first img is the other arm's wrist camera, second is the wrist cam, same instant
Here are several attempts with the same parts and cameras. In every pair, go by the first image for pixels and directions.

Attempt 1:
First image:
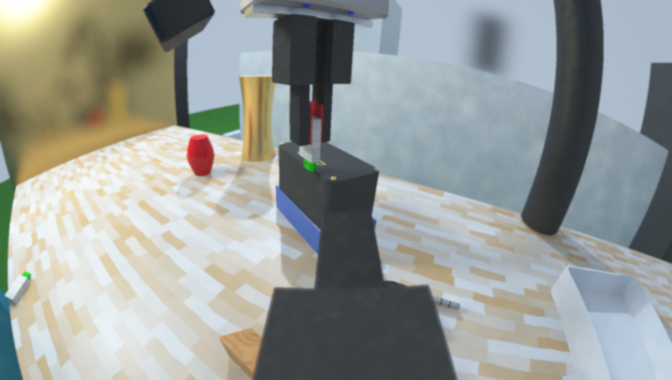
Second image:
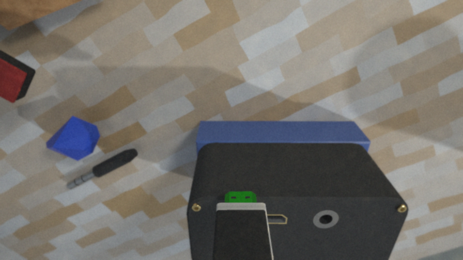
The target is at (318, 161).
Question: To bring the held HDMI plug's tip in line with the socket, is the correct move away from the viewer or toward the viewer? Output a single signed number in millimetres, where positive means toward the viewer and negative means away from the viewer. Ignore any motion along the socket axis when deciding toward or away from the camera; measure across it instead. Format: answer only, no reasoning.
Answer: -22.4
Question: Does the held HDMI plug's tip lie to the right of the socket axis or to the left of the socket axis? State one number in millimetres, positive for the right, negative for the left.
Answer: -7.1
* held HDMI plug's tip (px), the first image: (309, 168)
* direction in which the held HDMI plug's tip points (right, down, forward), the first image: [-0.05, 0.89, 0.46]

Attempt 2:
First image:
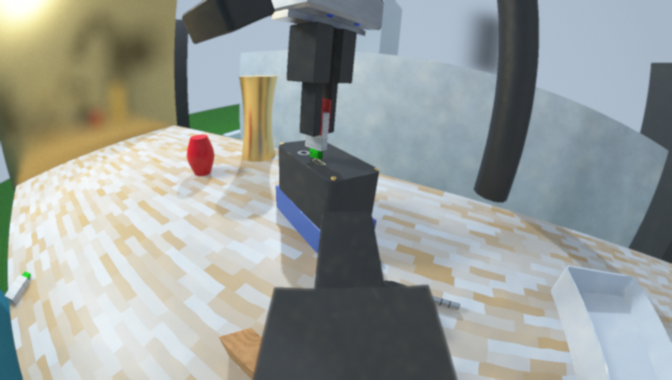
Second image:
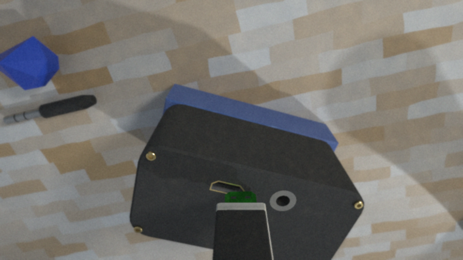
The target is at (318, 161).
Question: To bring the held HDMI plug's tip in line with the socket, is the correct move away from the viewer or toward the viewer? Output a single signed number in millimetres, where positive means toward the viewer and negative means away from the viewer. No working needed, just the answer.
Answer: 5.5
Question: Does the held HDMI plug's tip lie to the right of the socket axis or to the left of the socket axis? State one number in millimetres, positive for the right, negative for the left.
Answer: -2.8
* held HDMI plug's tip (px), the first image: (315, 157)
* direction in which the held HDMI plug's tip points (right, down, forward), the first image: [-0.08, 0.89, 0.44]

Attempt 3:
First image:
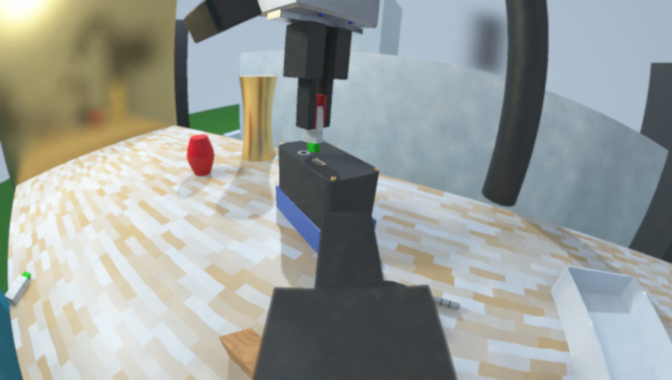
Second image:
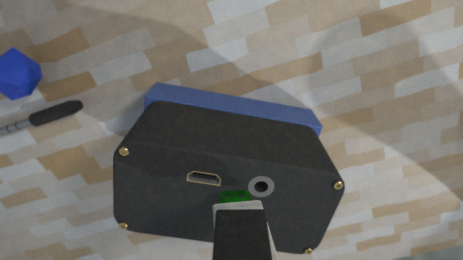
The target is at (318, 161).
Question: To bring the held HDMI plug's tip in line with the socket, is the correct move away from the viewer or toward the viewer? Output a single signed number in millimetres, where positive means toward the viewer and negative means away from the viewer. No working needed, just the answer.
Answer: 13.8
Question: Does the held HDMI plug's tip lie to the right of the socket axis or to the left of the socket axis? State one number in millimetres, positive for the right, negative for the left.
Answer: -5.4
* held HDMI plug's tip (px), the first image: (312, 151)
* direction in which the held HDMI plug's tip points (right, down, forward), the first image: [-0.01, 0.94, 0.35]
